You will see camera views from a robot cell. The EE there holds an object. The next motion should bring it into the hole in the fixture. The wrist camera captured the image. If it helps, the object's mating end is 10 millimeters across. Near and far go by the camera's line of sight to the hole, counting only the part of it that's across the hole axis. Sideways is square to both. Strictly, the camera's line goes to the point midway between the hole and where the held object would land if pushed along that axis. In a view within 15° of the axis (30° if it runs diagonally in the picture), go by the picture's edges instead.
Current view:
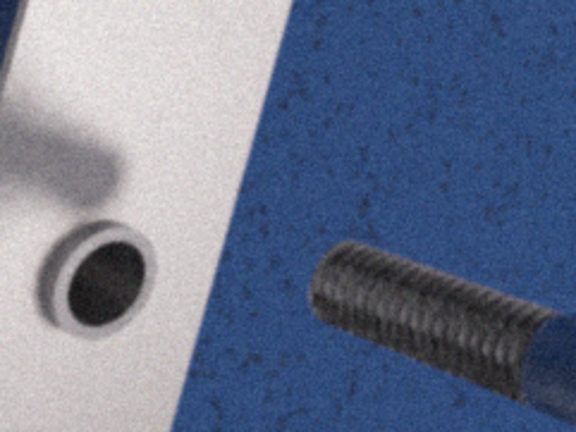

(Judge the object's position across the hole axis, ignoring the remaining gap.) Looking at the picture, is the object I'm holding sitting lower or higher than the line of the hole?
higher

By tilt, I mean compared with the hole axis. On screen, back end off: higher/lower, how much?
Higher, 3.2°

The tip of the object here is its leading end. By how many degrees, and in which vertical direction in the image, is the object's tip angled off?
3.2° down

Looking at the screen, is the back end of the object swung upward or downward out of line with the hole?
upward

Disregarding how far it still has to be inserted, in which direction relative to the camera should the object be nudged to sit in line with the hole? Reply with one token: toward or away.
toward

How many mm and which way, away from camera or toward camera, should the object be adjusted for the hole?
4.2 mm toward the camera.

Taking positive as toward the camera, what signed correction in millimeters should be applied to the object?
+4.2 mm
